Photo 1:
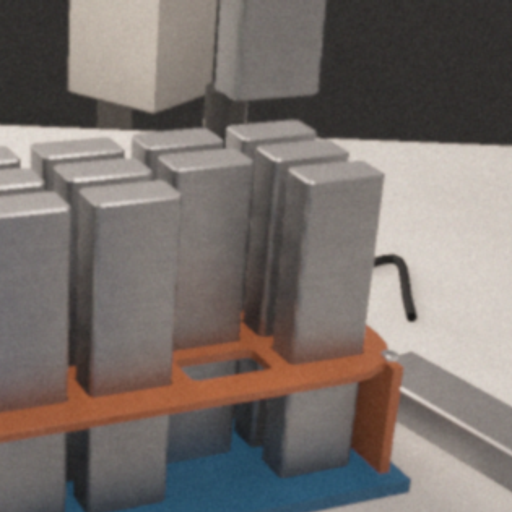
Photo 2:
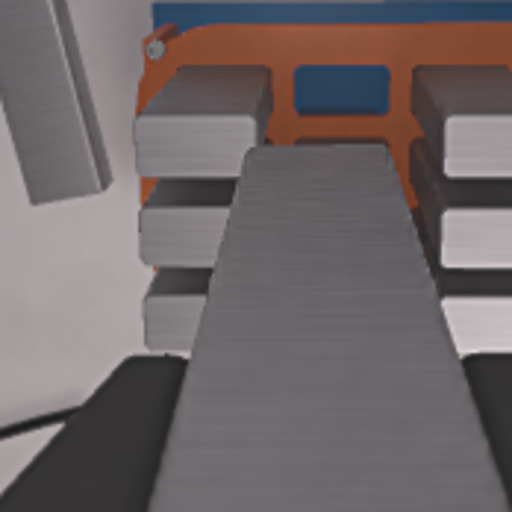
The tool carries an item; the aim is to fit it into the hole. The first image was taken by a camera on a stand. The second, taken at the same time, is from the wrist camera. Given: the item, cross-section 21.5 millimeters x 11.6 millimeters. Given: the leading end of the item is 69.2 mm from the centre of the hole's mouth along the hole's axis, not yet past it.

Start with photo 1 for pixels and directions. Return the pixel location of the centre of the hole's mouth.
(223, 364)
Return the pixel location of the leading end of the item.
(266, 91)
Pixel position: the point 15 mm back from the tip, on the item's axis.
(271, 25)
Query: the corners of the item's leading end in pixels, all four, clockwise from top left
(212, 88), (294, 80), (320, 94), (236, 102)
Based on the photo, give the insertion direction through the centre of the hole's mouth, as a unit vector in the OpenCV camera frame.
[-0.05, 0.88, 0.46]
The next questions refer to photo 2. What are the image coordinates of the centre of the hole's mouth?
(341, 91)
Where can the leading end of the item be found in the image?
(317, 182)
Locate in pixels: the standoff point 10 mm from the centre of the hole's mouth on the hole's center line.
(343, 100)
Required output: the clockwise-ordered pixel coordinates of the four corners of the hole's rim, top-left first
(293, 65), (390, 64), (389, 117), (293, 117)
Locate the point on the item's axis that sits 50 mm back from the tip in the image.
(322, 350)
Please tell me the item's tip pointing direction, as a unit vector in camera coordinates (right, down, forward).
[0.02, -0.23, 0.97]
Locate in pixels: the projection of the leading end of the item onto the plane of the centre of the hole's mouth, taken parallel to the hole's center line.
(317, 90)
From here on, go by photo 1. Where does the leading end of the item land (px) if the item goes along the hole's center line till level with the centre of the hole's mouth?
(243, 361)
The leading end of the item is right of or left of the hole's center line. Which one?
right
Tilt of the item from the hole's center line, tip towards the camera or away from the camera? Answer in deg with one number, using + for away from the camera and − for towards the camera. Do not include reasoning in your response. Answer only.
0.0
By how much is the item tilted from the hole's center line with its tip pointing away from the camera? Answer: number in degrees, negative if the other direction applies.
0.0
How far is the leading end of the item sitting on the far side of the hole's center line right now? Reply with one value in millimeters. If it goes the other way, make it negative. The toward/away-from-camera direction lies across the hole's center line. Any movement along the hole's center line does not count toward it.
2.4
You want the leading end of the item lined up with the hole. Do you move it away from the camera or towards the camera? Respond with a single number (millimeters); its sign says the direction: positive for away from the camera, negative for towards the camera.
-2.4
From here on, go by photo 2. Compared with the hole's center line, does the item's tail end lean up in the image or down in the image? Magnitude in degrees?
down, 0.3°
